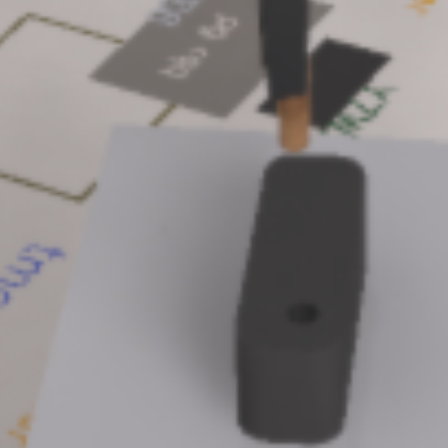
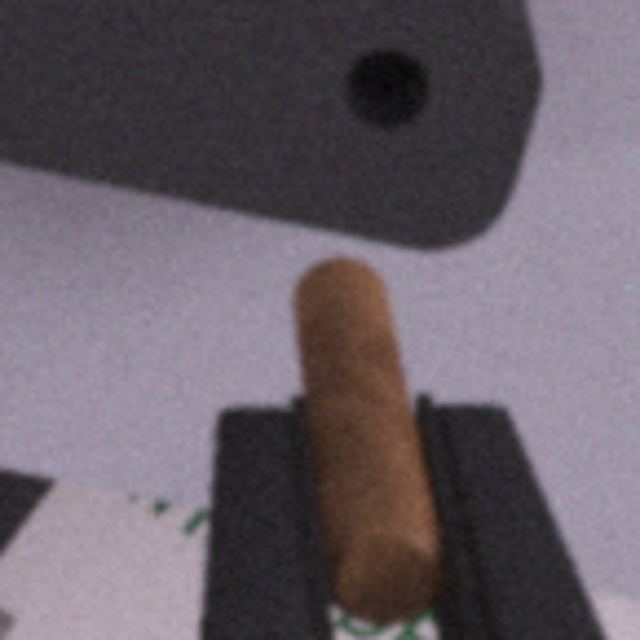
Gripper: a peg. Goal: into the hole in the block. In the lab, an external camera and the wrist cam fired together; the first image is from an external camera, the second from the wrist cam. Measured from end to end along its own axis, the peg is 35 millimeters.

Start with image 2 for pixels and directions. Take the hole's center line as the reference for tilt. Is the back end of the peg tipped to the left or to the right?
right

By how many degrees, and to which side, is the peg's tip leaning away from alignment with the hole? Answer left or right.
4 degrees, left

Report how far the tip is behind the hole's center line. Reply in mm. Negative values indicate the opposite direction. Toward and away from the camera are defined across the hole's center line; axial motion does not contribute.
0.4

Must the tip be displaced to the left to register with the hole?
no
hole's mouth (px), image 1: (302, 313)
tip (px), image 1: (293, 144)
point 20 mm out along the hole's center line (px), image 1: (300, 234)
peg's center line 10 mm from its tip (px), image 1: (293, 105)
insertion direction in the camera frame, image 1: [0.06, 0.88, 0.47]
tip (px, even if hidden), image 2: (339, 297)
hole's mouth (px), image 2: (386, 89)
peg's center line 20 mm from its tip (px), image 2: (363, 441)
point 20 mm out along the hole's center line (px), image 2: (389, 179)
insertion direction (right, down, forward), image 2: [0.07, -0.41, 0.91]
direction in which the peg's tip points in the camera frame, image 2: [-0.01, -0.41, 0.91]
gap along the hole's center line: 39.8 mm
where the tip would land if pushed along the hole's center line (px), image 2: (343, 94)
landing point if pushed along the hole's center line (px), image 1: (298, 303)

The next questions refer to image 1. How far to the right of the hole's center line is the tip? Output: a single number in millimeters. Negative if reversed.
-0.8
